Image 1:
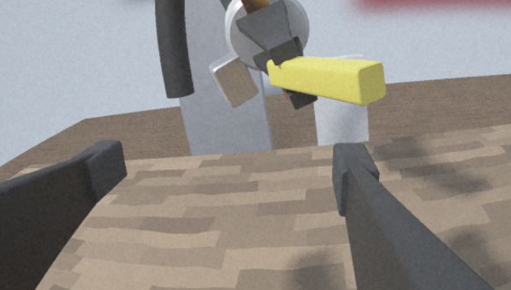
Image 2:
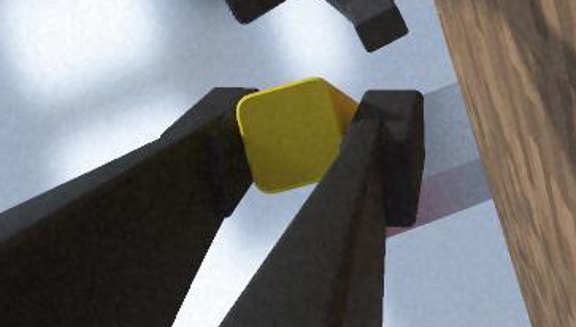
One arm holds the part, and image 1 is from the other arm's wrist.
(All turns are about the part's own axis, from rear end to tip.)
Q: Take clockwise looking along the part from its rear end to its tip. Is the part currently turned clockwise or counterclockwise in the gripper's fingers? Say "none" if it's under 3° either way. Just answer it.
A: counterclockwise
